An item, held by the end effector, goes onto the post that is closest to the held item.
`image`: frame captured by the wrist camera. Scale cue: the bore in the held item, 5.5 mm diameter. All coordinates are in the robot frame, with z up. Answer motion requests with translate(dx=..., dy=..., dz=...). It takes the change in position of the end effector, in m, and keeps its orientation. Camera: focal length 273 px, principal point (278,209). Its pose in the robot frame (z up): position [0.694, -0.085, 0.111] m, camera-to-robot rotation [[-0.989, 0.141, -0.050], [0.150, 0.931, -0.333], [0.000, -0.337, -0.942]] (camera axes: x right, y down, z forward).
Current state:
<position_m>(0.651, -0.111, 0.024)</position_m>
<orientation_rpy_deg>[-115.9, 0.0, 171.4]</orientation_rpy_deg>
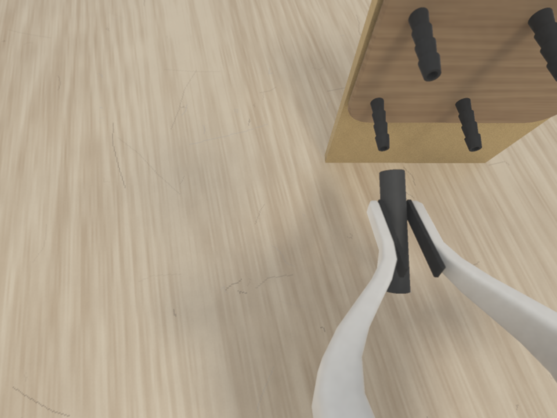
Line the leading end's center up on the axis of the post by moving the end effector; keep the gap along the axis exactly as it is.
translate(dx=0.000, dy=0.000, dz=-0.005)
